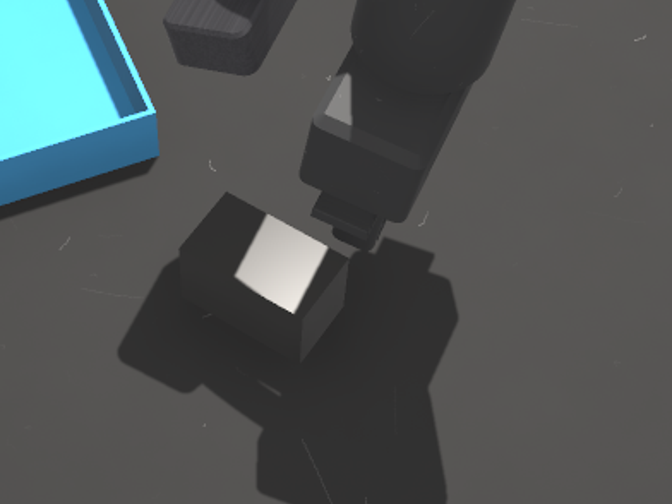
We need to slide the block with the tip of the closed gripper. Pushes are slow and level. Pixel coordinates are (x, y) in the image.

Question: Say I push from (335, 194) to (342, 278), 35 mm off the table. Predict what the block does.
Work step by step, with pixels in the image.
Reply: In the image, it goes mostly down.
The center of mass is at (263, 278). Projected to the push's height, it's at (263, 260).
The push's line passes right of the center of mass.
Pushing down, right of the center of mass, turns it clockwise.
Answer: It slides, and turns clockwise by about 25° (seen from above).
